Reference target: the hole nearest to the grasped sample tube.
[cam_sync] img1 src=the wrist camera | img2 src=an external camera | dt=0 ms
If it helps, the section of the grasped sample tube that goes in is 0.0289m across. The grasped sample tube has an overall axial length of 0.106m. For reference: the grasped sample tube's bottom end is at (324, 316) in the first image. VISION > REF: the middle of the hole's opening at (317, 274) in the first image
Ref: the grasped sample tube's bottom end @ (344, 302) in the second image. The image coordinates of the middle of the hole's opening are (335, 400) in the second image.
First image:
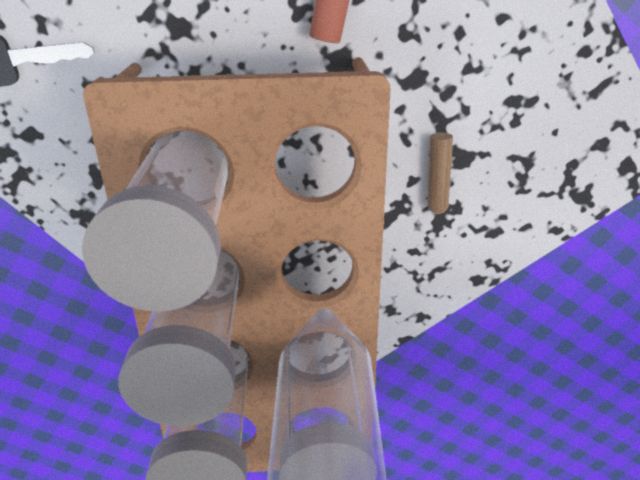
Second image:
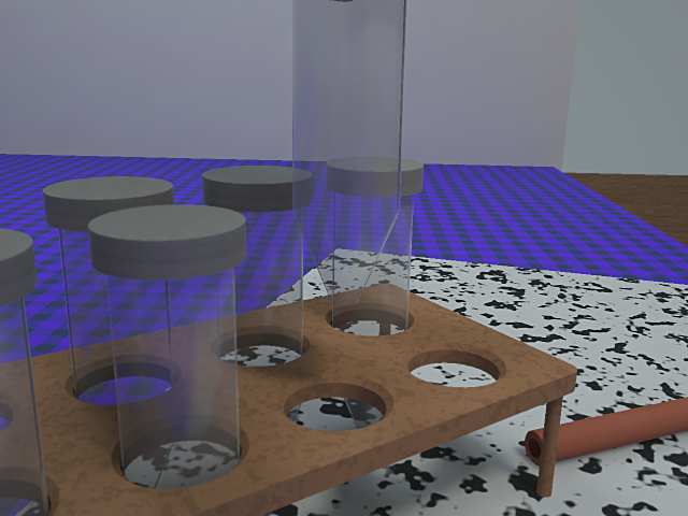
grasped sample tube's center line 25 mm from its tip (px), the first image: (325, 363)
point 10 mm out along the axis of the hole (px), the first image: (318, 288)
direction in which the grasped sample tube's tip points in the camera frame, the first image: [0.00, -0.47, 0.89]
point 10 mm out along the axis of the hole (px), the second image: (335, 368)
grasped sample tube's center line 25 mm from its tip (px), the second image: (345, 213)
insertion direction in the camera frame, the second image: [-0.02, 0.96, 0.28]
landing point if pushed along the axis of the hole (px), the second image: (342, 399)
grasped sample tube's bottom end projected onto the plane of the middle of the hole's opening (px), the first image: (319, 270)
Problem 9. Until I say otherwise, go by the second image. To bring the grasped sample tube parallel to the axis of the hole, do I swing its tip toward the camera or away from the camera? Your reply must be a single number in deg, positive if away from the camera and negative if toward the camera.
3.8
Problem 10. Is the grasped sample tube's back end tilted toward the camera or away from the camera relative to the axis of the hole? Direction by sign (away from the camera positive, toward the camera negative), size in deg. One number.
3.8
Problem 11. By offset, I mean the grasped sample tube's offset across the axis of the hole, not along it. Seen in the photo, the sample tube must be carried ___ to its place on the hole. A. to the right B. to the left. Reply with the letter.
B
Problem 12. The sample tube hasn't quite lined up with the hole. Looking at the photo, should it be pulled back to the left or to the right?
It should be pulled back to the left.
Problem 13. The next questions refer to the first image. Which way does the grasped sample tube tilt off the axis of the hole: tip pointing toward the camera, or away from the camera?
away
